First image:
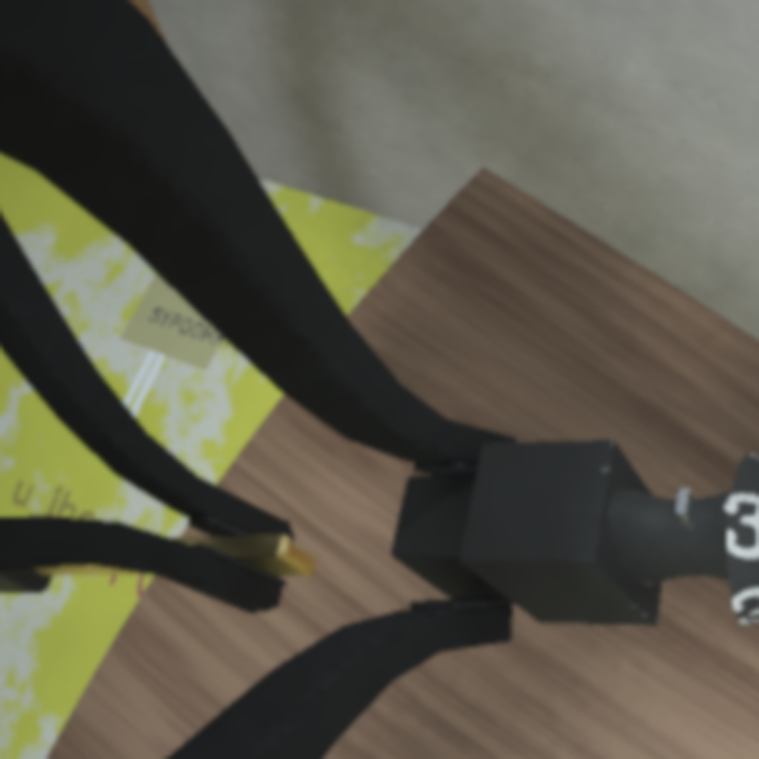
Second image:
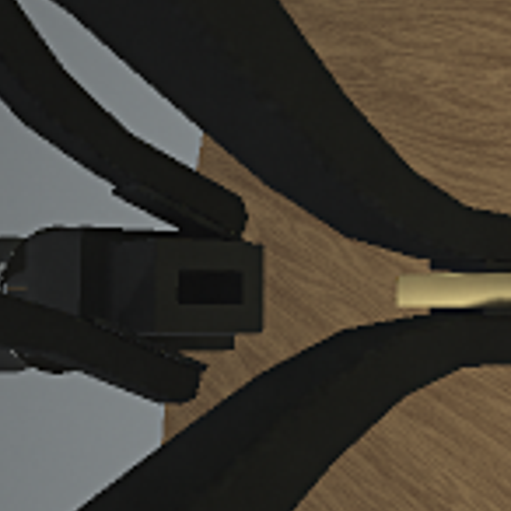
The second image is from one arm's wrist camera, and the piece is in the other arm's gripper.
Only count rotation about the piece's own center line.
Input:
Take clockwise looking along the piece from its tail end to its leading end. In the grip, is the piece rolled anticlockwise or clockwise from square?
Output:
Clockwise
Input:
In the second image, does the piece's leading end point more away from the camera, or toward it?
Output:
Toward
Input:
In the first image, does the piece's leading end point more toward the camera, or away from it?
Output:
Away
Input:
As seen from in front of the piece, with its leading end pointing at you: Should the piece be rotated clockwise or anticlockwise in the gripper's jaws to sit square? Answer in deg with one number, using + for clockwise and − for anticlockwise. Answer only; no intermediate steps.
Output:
20
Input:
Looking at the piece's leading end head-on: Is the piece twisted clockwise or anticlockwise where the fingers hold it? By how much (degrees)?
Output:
Anticlockwise, 20 deg
